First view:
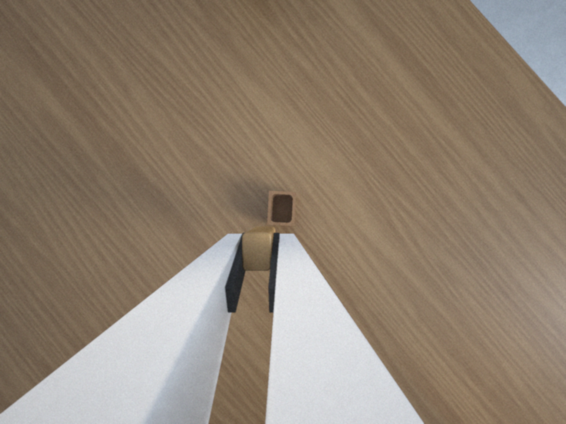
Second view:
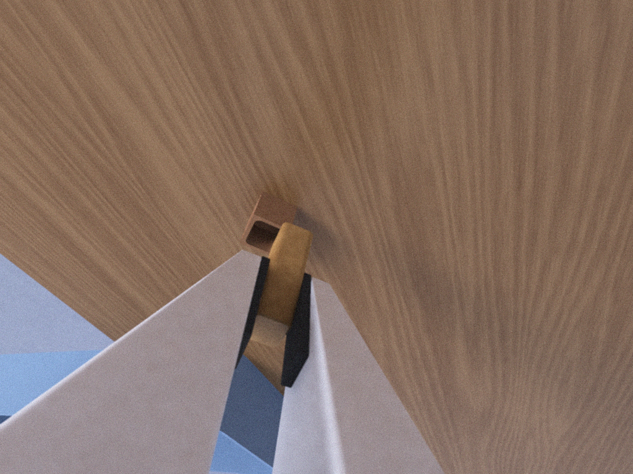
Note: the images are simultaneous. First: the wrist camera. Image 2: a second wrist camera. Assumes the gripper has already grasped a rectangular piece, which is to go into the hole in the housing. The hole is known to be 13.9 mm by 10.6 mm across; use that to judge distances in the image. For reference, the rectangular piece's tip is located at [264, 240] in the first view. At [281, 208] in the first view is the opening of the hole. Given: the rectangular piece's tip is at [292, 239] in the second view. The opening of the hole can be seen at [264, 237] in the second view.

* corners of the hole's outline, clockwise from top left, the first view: [271, 193], [293, 194], [291, 223], [270, 221]
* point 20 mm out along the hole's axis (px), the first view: [279, 206]
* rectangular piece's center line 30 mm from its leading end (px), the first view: [257, 250]
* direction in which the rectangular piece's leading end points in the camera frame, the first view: [0.00, -0.02, 1.00]
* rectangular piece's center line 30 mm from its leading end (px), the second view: [268, 323]
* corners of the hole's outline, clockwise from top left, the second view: [256, 218], [285, 231], [271, 253], [244, 242]
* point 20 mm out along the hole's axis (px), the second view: [248, 282]
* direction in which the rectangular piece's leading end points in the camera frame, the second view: [0.16, -0.69, 0.71]
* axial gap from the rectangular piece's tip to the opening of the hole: 9.9 mm
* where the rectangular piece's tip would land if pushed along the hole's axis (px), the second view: [298, 217]
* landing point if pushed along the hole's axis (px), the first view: [266, 238]
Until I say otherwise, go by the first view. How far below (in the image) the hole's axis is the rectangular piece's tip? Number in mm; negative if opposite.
+14.9
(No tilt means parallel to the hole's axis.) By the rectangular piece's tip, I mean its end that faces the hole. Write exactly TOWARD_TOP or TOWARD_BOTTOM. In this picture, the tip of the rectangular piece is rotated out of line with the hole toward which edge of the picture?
TOWARD_TOP
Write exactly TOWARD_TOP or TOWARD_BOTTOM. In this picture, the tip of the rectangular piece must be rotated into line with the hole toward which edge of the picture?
TOWARD_BOTTOM
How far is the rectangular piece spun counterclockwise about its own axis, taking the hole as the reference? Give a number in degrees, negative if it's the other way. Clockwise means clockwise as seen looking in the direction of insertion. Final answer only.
+3
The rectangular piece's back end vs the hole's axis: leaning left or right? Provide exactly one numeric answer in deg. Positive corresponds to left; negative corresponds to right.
-1
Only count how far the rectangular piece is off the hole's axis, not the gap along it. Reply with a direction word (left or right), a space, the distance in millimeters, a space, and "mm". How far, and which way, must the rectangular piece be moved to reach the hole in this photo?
right 7.3 mm
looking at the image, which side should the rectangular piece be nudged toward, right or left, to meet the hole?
right
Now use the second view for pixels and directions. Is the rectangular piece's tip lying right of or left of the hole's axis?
right
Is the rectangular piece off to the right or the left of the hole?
It's off to the right.
